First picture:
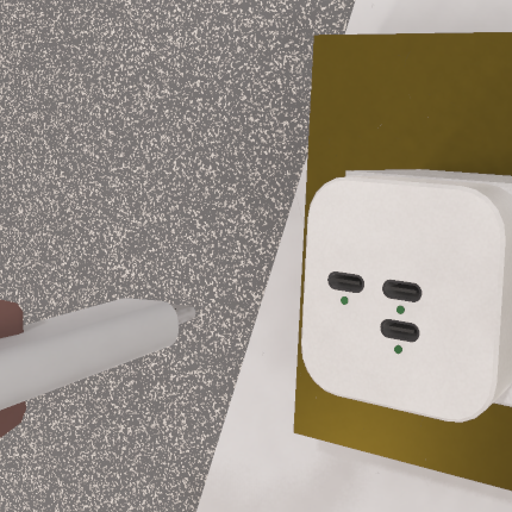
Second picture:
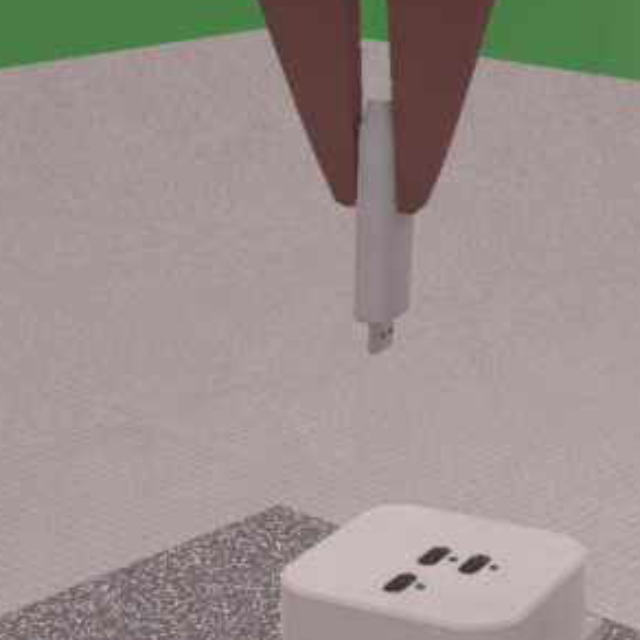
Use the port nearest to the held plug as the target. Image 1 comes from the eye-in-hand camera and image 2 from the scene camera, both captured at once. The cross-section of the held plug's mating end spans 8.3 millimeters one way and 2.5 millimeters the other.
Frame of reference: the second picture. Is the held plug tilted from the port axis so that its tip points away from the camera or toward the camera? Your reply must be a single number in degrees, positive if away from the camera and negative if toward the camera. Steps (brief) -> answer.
If it were straight, the held plug would be seen about 72° from end-on
It's seen about 71° from end-on
Its tail end leans 72 - 71 = 1° toward the camera, so its tip points away from the camera
Final answer: 1
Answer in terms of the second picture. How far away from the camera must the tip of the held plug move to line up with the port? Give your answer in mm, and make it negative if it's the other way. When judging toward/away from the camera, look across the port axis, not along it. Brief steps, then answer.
The second picture: tip at (380, 348), port at (400, 583)
The first picture: tip at (178, 311), port at (345, 282)
Let g be the gap along the axis, d the offset away from the second picture's camera, and s the offset to the right in the second picture
s ≈ -3.9 mm
In the second picture it looks 44.7 mm out along the axis: 0.91 g + 0.41 d = 44.7
In the first picture it looks 29.7 mm out along the axis: 0.53 g - 0.84 d - 0.09 s = 29.7
Solving: g = 50.5 mm, d = -3.1 mm
Final answer: 3.1
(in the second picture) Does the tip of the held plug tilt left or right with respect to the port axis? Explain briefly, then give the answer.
Tip at (380, 348)
30 mm back along its center line: (385, 195)
If it were straight, that would be at (379, 194)
The difference has a component of 6.3 px right
At about 5.39 px/mm, that's 6.3 / 5.39 = 1.2 mm
Its tail end leans asin(1.2 / 30) = 2° that way, so its tip points left
Final answer: Left
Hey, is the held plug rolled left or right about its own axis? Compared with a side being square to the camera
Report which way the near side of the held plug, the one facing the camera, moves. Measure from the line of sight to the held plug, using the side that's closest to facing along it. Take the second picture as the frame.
Left
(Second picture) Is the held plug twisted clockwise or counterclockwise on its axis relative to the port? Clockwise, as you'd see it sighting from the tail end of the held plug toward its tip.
Counterclockwise
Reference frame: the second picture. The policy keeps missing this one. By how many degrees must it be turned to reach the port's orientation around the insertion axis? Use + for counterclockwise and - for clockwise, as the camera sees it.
-5°
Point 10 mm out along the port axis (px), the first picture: (323, 289)
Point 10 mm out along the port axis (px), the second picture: (400, 537)
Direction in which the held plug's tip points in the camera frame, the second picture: [-0.06, 0.93, 0.35]
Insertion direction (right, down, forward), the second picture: [-0.02, 0.94, 0.34]
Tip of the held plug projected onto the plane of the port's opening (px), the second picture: (380, 589)
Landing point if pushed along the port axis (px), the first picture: (330, 271)
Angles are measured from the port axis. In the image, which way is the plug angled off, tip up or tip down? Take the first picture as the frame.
Tip up
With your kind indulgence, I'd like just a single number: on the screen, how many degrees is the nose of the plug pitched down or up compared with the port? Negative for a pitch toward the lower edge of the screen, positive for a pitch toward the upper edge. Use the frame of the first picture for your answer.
+2°
